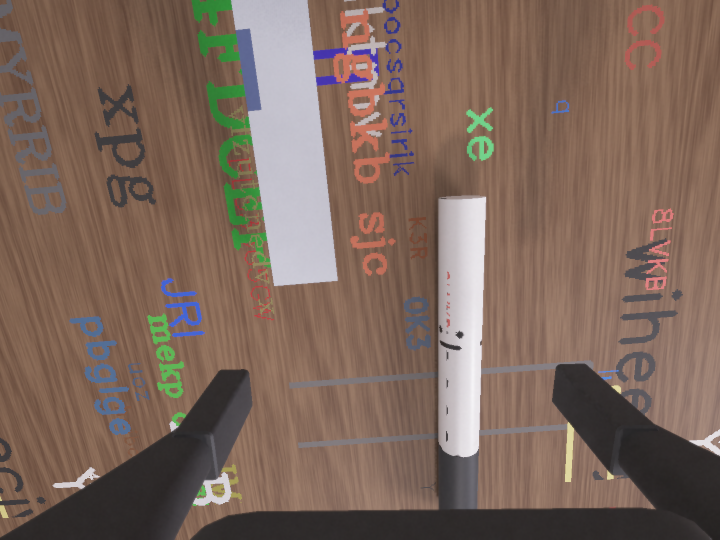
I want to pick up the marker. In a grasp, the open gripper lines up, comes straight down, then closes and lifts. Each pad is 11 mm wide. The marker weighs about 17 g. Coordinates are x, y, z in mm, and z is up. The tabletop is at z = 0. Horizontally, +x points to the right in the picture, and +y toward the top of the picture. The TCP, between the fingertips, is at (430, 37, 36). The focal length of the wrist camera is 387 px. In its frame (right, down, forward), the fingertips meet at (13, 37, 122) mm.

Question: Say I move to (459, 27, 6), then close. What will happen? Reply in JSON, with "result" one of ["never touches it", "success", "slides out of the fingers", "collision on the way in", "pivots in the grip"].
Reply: {"result": "success"}

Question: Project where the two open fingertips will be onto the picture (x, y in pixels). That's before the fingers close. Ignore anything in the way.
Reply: (345, 369) and (586, 365)
